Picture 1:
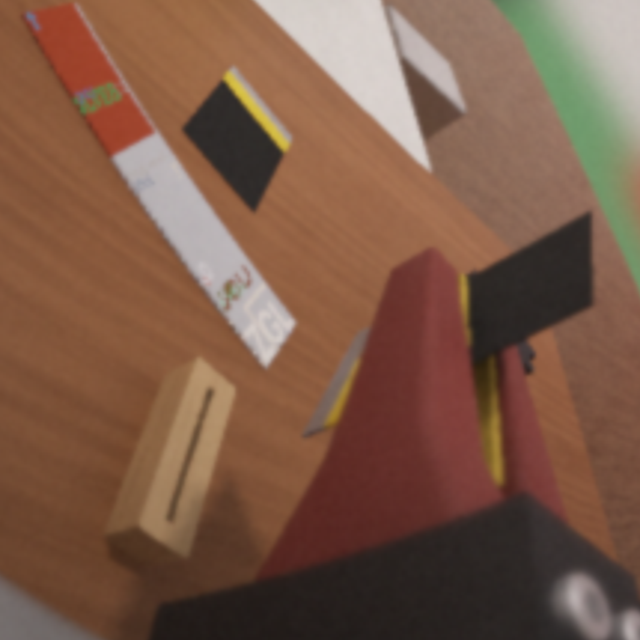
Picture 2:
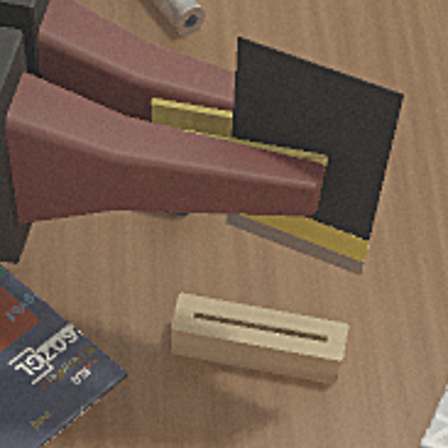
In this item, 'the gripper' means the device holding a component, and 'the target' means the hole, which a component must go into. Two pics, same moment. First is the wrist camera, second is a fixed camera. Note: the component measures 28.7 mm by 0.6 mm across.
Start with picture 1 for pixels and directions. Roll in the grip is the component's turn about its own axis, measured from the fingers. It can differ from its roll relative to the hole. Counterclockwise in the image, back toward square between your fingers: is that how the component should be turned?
Yes
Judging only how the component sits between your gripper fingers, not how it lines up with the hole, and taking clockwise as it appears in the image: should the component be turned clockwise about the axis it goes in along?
No
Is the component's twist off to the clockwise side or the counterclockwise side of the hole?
clockwise
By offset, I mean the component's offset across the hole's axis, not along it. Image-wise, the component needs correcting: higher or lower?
Lower
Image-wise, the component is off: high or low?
High
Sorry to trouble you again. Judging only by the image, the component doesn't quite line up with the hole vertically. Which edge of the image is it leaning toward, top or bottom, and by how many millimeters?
Top, 1 mm
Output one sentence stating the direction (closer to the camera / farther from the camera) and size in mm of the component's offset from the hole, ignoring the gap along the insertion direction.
The component is 4 mm farther from the camera.
